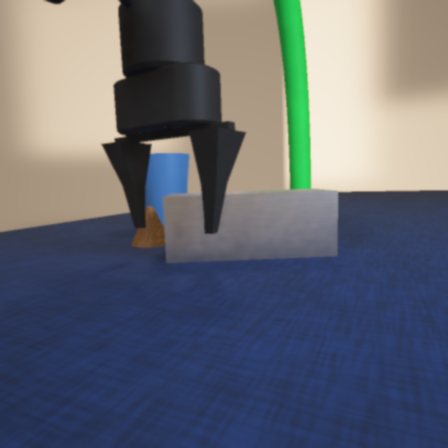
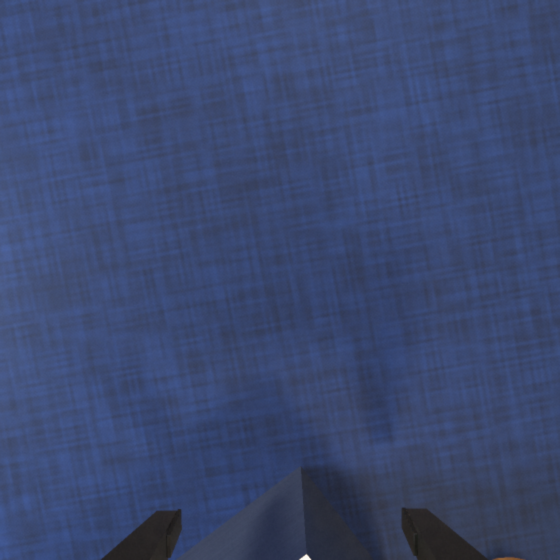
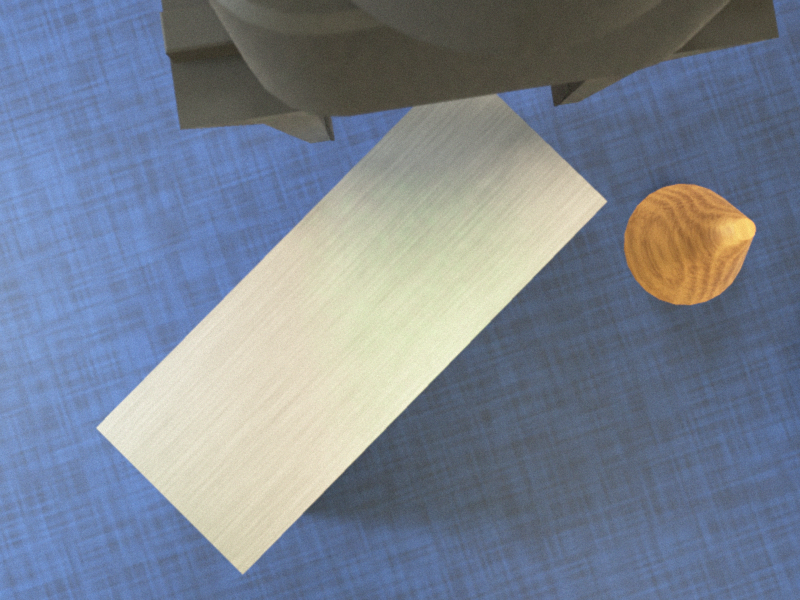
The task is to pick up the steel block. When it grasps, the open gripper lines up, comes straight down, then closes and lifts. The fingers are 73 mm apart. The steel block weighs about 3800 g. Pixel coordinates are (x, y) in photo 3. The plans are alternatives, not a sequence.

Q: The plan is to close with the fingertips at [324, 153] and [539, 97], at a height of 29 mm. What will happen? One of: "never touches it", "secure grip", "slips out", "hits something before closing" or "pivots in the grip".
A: slips out

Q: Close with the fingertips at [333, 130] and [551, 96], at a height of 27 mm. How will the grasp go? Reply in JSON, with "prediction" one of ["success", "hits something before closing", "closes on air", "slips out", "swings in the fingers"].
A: {"prediction": "slips out"}
